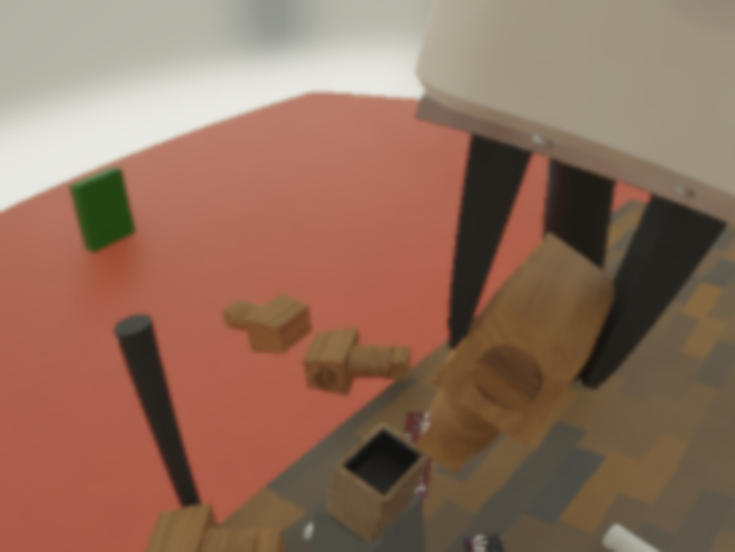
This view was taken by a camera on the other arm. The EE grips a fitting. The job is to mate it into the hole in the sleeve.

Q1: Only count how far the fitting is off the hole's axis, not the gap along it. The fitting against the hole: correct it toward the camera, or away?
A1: toward the camera
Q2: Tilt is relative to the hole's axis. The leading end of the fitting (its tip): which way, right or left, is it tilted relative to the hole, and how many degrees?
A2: Left, 11°
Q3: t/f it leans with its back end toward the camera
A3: true
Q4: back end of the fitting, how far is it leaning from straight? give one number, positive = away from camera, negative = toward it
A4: -2°
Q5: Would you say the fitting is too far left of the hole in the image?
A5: No
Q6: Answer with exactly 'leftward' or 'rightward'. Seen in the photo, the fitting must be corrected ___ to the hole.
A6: leftward
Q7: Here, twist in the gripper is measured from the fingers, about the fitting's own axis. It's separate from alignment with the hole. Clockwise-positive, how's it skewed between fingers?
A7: +18°
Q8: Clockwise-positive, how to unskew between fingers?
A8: -18°
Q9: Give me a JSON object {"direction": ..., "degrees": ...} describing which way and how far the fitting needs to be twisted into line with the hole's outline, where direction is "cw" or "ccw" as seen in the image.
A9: {"direction": "cw", "degrees": 9}
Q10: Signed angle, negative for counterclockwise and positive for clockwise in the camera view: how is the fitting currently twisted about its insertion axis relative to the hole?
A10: -9°
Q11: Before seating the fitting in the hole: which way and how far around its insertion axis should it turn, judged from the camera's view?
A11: clockwise 9°
